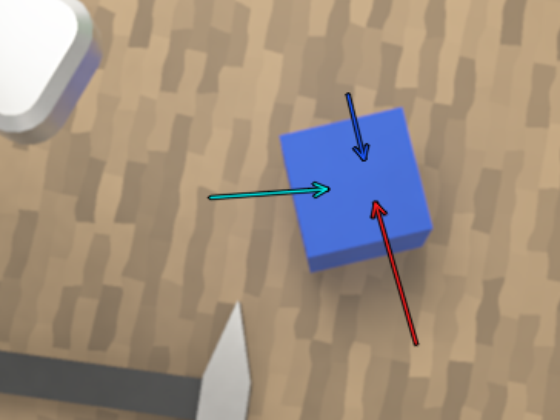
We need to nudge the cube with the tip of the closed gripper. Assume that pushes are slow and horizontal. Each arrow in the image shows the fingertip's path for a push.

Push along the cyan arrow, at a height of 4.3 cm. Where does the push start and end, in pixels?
From (210, 197) to (326, 189)

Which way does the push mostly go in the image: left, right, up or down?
right

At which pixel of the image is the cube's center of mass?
(354, 193)

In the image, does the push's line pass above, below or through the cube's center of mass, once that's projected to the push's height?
Through it

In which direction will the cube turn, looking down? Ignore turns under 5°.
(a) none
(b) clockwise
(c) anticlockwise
a
